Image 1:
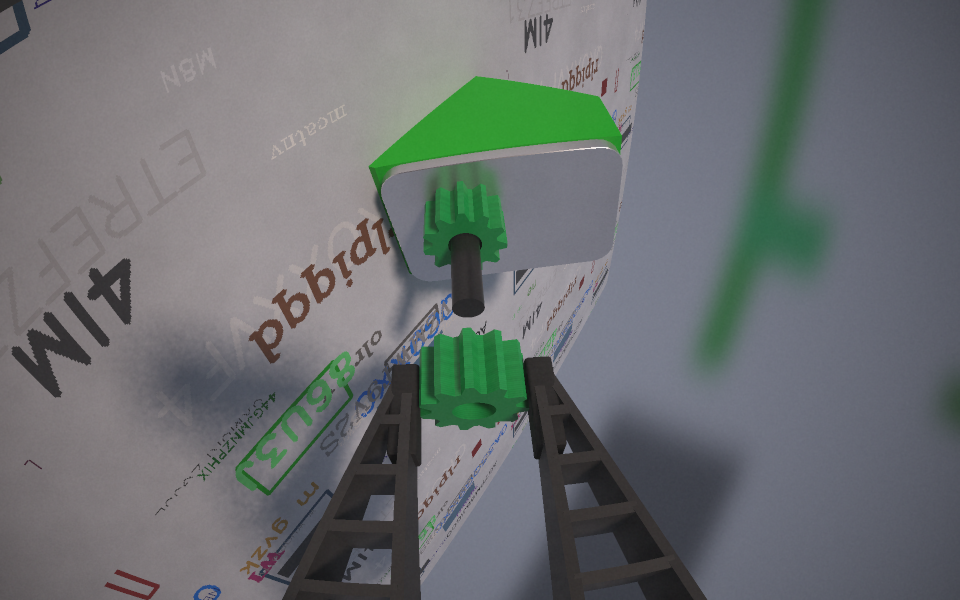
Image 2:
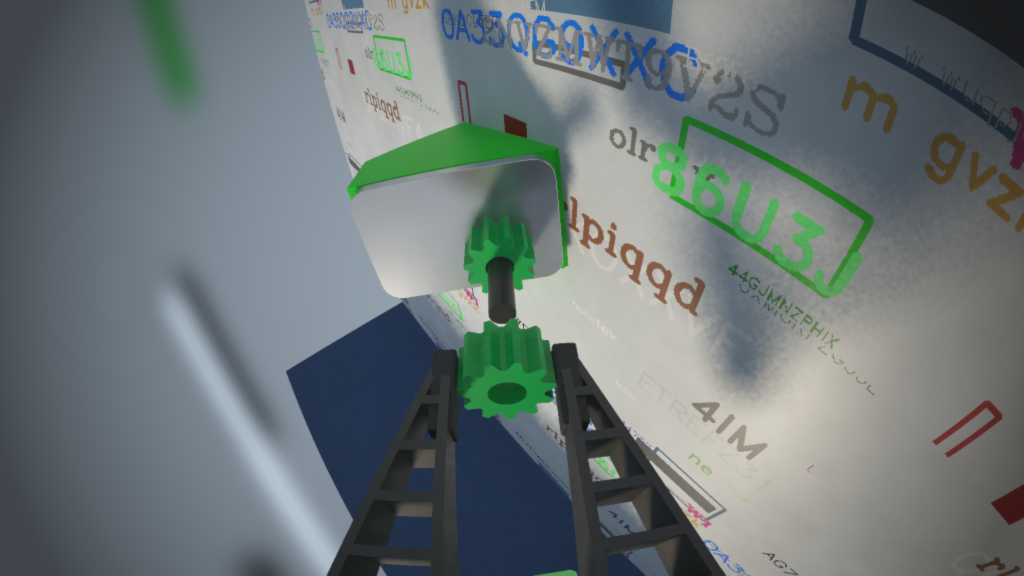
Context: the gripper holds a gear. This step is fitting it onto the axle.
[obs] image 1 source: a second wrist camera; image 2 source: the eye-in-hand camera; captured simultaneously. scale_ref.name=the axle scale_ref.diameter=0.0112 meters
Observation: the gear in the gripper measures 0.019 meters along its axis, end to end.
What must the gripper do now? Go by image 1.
It's lined up and straight, so slide it straight on.
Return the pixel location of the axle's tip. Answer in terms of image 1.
(468, 308)
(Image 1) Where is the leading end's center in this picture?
(470, 355)
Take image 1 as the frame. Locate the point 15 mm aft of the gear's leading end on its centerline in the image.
(473, 399)
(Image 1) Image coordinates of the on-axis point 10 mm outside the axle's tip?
(469, 333)
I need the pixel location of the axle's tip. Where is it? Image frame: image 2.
(502, 314)
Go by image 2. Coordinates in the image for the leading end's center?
(504, 350)
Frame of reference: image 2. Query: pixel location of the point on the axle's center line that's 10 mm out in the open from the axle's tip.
(503, 332)
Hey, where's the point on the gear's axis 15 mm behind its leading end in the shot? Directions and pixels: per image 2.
(506, 384)
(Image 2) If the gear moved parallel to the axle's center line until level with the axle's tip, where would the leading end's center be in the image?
(502, 314)
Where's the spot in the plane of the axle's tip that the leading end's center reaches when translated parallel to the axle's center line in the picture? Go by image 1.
(468, 307)
